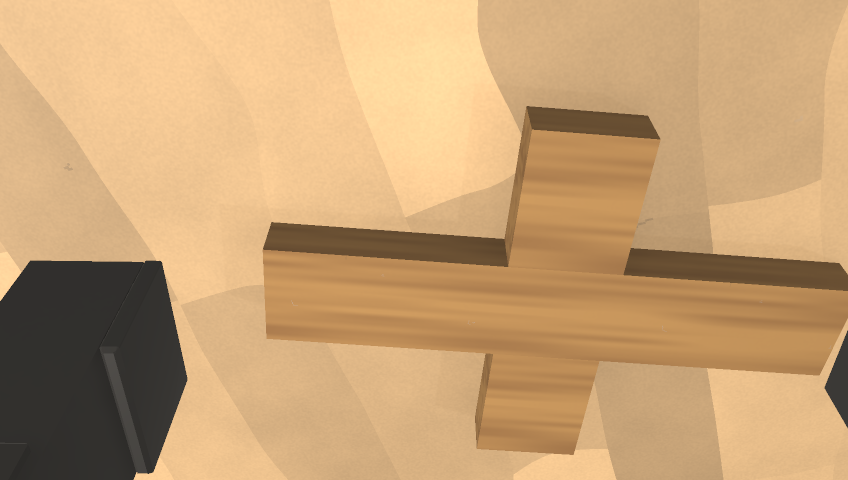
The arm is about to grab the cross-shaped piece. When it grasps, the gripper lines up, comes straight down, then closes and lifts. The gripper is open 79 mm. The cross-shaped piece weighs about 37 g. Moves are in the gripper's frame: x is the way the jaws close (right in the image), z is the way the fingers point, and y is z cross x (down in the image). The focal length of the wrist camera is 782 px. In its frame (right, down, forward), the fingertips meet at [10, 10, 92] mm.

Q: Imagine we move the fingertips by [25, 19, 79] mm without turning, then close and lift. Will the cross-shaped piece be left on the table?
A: No

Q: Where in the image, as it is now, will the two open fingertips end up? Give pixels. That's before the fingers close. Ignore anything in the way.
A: [405, 155] and [771, 159]
